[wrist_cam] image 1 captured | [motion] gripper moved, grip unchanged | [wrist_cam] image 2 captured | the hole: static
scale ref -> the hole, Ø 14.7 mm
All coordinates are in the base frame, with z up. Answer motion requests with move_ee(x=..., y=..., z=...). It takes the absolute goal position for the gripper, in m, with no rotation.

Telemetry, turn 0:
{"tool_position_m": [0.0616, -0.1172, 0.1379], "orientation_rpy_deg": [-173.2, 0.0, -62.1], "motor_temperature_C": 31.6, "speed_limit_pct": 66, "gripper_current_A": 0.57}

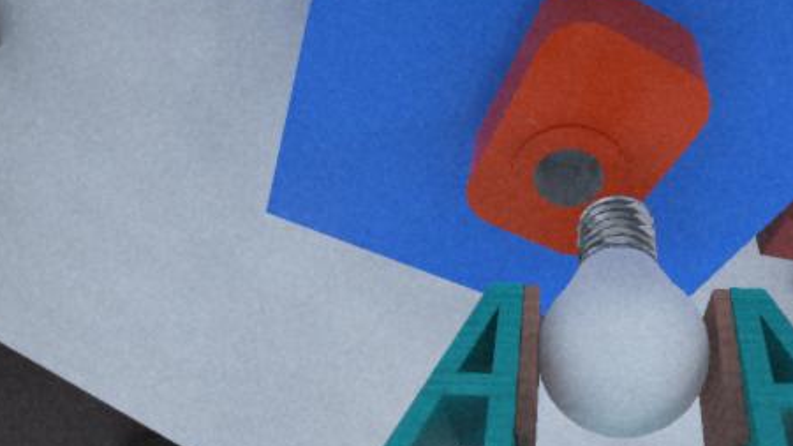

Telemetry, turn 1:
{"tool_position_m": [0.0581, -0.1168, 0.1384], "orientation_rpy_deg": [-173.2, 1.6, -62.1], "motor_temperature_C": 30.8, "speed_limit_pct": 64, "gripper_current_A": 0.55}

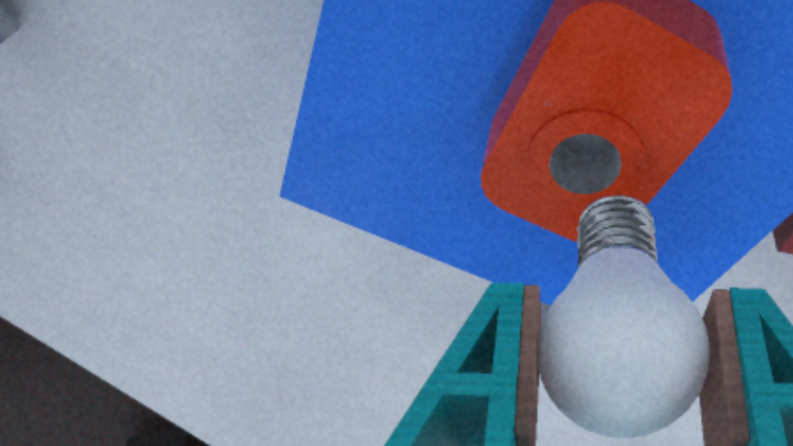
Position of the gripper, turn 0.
[0.0616, -0.1172, 0.1379]
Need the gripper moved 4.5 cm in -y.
move_ee(x=0.0581, y=-0.1618, z=0.1384)
